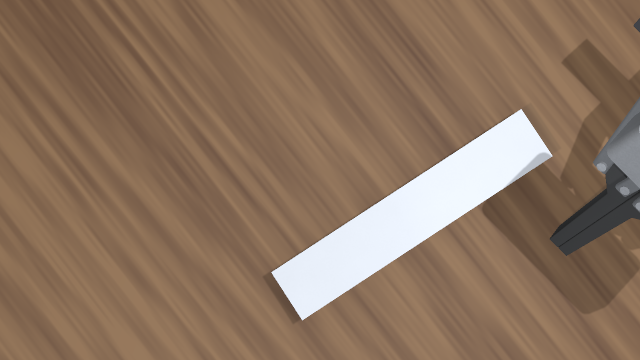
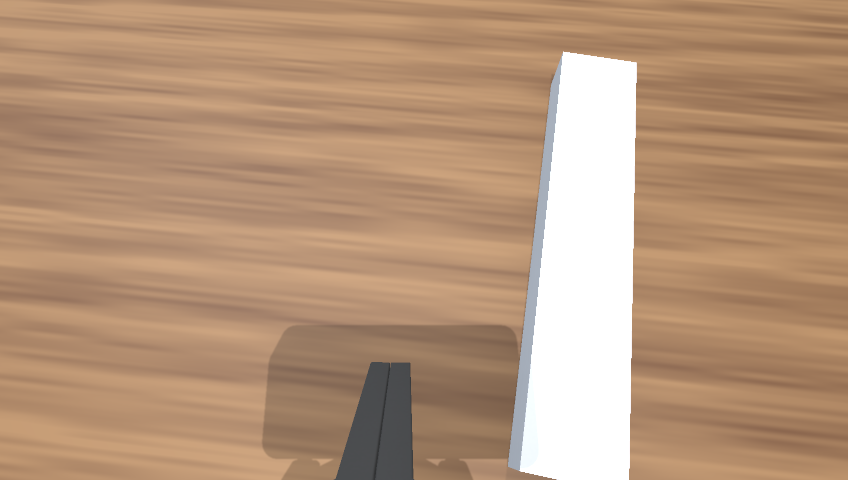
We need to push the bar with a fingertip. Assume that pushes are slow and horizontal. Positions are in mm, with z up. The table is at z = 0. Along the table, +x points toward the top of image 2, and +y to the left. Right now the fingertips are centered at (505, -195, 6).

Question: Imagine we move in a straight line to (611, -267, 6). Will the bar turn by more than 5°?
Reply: Yes
